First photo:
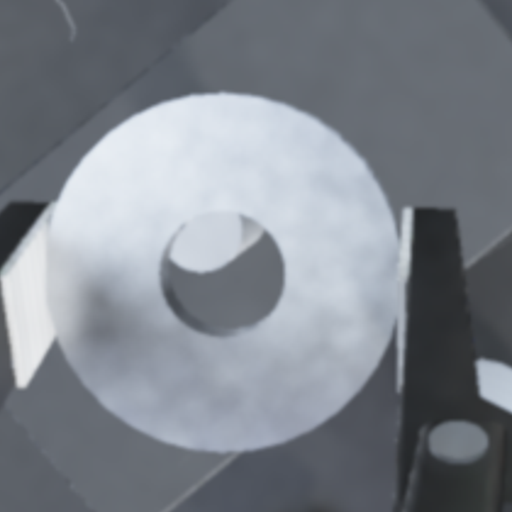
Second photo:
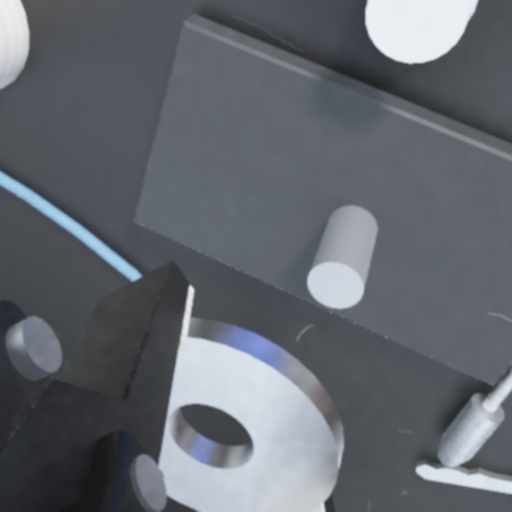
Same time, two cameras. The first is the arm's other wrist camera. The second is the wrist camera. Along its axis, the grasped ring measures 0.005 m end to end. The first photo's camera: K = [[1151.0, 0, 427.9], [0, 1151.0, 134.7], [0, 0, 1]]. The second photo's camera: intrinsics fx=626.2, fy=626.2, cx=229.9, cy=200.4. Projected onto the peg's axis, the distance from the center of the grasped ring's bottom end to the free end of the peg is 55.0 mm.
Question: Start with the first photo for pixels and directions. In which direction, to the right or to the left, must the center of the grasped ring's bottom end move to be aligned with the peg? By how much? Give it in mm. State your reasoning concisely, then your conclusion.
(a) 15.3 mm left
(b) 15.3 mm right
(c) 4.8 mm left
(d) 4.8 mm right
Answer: Leading end at (230, 267), peg at (201, 230)
Gap along the axis ≈ 55.0 mm
Pushed straight on, it lands at (293, 217)
Its miss has a component of 92.7 px to the right
Scale that way ≈ 6.07 px/mm
Offset = 92.7 / 6.07 = 15.3 mm
Answer: a
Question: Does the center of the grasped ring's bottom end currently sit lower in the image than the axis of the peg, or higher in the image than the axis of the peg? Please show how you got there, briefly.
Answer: Leading end at (230, 267), peg at (201, 230)
Gap along the axis ≈ 55.0 mm
Pushed straight on, it lands at (293, 217)
Its miss has a component of 13.2 px toward the top of the picture
Scale that way ≈ 6.06 px/mm
Offset = 13.2 / 6.06 = 2.2 mm
Answer: Higher
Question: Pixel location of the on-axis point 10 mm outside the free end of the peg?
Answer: (187, 238)
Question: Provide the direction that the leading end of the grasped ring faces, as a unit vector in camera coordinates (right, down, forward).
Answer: [0.02, -0.03, 1.00]
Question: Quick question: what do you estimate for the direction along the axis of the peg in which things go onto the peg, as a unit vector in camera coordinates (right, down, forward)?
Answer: [0.02, -0.03, 1.00]
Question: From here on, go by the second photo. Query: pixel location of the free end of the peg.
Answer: (335, 285)
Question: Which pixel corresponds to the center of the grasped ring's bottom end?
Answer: (219, 414)
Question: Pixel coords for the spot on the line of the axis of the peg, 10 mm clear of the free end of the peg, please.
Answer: (327, 311)
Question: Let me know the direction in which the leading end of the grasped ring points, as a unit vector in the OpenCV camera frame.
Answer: [0.31, -0.48, 0.82]
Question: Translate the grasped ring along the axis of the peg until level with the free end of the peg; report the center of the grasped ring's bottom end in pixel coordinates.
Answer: (295, 238)
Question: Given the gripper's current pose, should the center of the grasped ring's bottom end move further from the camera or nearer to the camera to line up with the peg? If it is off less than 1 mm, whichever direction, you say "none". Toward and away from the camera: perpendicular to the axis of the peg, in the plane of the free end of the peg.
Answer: Further
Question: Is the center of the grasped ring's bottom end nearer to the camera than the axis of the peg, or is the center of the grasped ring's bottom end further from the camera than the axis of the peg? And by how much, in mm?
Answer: 9.2 mm nearer
